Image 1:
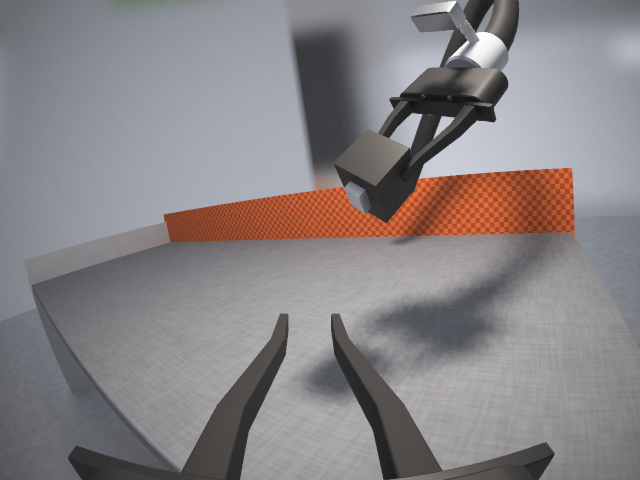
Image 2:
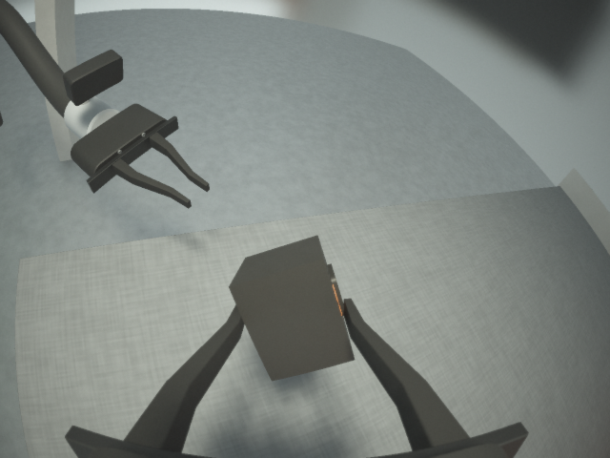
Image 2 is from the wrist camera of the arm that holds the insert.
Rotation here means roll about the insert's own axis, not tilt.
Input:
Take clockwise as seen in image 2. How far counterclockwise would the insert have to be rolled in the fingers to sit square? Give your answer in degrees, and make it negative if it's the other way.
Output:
-18
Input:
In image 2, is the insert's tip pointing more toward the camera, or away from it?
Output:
Away
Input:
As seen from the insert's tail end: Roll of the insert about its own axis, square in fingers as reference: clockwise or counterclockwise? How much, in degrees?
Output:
Counterclockwise, 18°
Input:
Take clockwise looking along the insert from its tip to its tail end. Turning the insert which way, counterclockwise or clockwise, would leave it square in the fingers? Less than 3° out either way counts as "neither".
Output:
Counterclockwise
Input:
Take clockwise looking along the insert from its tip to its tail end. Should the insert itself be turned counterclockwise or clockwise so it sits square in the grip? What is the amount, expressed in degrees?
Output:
Counterclockwise, 18°
